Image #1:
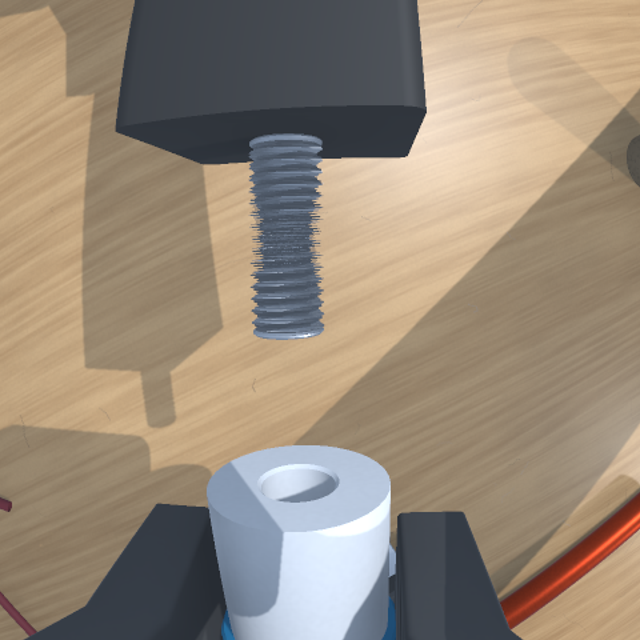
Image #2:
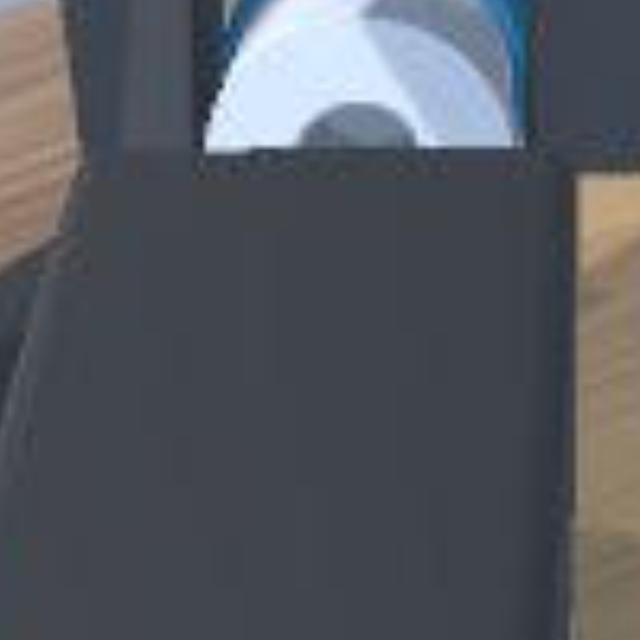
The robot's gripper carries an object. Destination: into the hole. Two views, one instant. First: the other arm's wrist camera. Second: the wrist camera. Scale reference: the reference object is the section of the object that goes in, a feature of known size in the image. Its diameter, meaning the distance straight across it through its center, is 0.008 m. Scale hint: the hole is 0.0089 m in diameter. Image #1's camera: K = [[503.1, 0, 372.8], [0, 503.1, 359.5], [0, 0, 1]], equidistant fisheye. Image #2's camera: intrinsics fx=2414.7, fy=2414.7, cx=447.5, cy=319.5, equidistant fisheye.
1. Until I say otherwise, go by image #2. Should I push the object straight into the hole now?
Yes. It's lined up and straight, so guide it straight in.

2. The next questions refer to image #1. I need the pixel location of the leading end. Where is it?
(288, 333)

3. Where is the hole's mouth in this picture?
(298, 481)

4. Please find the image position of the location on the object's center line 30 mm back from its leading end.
(287, 60)

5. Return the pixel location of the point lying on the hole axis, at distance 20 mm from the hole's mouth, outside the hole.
(290, 313)

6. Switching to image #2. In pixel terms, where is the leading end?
(348, 258)

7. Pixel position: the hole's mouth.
(358, 168)

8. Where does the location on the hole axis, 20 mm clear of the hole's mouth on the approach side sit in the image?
(342, 265)

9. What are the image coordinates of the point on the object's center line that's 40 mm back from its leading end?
(304, 539)

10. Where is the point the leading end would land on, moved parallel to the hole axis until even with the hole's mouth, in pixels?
(362, 172)

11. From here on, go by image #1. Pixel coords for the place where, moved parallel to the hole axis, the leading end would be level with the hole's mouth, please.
(296, 480)
